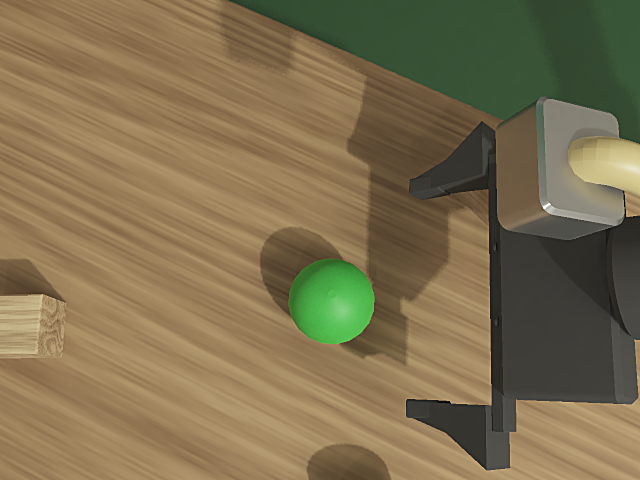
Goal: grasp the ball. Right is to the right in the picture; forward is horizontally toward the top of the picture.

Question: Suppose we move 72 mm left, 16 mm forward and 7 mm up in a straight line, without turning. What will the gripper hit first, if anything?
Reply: Nothing
